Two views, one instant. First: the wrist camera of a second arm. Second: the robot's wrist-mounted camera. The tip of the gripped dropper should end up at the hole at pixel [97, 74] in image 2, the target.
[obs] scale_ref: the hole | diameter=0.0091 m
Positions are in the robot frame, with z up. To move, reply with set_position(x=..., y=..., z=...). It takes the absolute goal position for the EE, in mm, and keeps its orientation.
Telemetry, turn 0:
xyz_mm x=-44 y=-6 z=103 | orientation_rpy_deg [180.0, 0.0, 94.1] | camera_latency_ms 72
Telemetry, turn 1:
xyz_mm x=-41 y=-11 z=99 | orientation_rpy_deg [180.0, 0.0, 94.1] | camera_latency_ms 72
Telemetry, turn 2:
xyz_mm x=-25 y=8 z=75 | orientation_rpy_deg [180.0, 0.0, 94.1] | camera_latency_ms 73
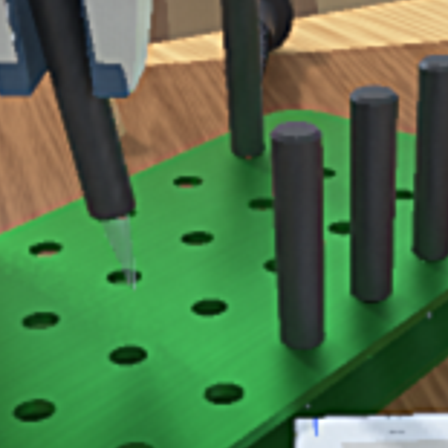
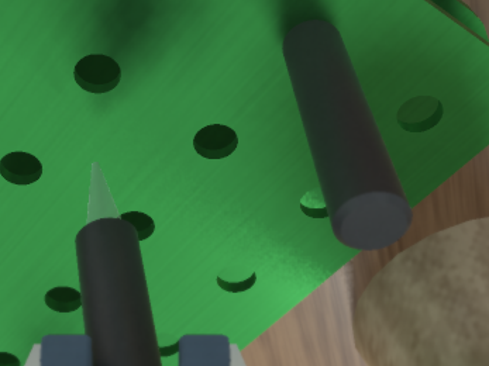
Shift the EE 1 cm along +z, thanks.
set_position(x=-25, y=8, z=85)

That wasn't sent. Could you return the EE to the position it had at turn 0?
set_position(x=-44, y=-6, z=103)
